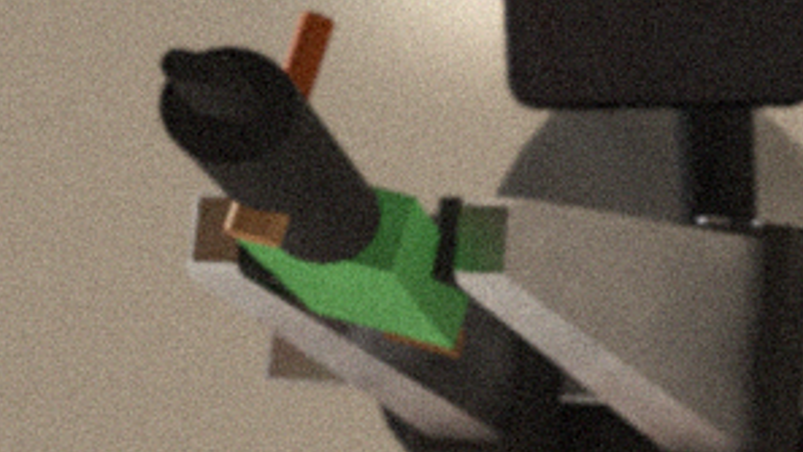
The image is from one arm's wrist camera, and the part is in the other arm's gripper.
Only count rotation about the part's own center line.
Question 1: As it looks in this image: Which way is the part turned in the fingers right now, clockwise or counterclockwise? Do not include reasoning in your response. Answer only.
Clockwise
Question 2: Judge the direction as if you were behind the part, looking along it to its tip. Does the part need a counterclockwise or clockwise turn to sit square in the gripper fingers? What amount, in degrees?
10° clockwise
